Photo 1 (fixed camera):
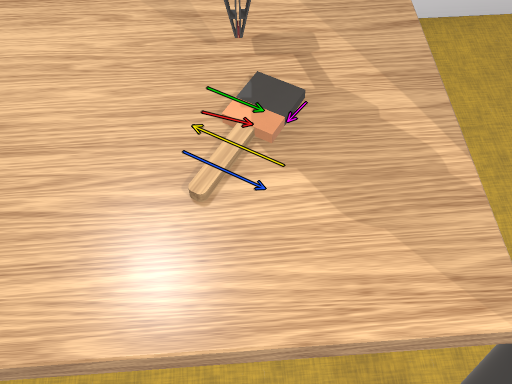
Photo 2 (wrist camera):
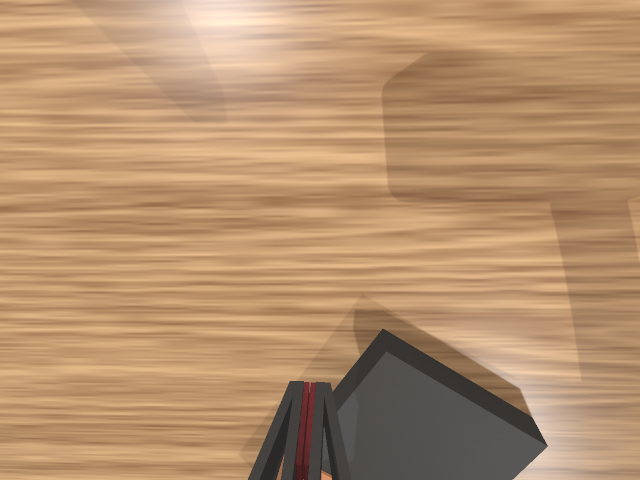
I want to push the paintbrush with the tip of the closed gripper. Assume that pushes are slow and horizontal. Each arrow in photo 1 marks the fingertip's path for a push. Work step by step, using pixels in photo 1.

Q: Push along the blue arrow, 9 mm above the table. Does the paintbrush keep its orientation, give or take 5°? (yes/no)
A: Center of mass: (250, 123)
Path: (183, 151) to (264, 188)
Looking along the push, its line passes 64 mm right of the center of mass.
Pushing on the right turns it counterclockwise.
Answer: no
